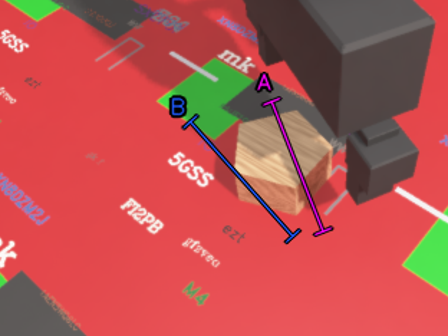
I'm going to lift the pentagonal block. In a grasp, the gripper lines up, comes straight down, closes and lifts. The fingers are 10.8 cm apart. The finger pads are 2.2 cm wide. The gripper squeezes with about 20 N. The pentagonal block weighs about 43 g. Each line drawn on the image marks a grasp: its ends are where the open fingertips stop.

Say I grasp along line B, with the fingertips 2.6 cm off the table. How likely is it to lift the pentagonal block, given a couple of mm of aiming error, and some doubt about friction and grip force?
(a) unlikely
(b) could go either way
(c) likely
a
